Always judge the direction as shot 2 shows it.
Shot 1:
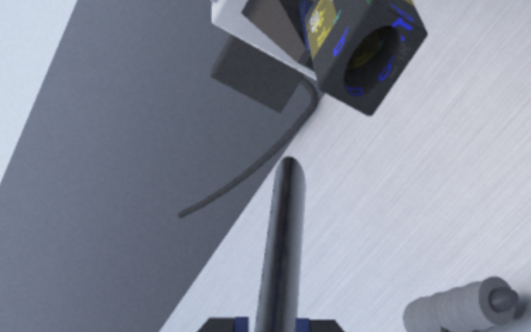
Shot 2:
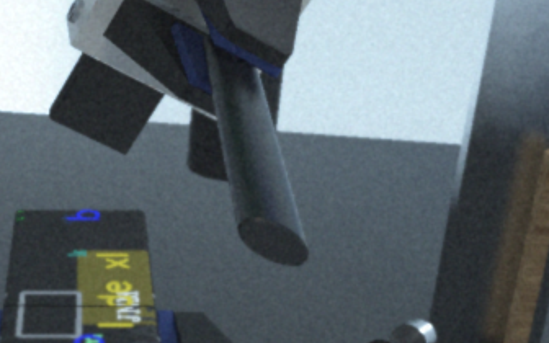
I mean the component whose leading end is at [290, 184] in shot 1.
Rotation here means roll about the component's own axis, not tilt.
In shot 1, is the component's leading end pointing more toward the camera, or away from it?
Away

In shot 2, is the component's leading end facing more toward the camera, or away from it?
Toward

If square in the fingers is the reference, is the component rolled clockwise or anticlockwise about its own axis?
Clockwise
